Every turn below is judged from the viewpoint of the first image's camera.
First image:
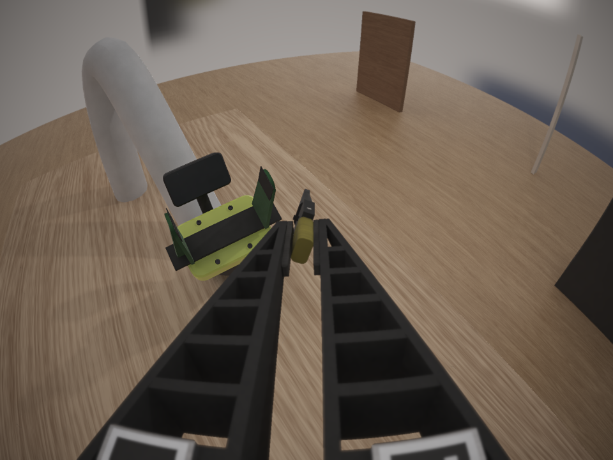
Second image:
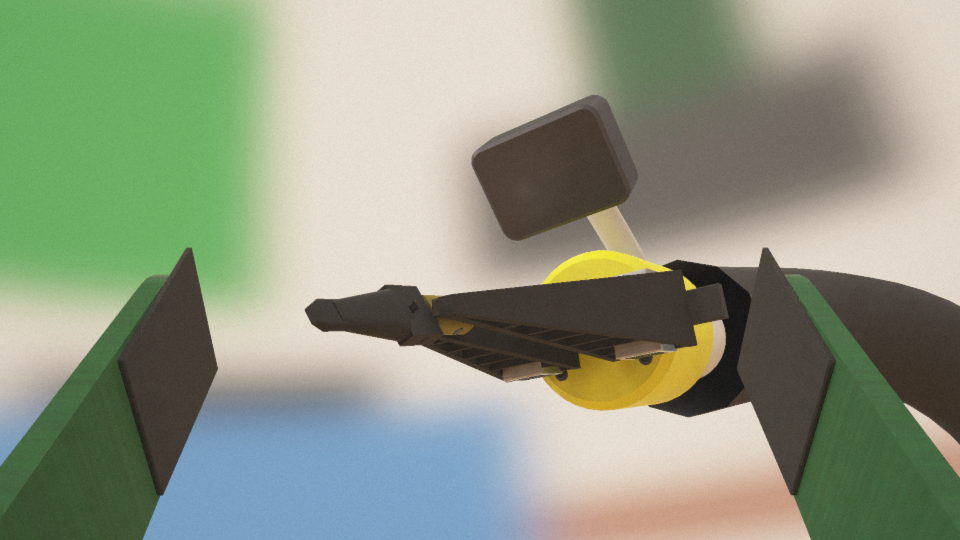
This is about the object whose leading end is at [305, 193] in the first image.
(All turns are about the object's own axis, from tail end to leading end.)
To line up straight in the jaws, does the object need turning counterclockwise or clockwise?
counterclockwise
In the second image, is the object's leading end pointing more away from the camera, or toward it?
toward
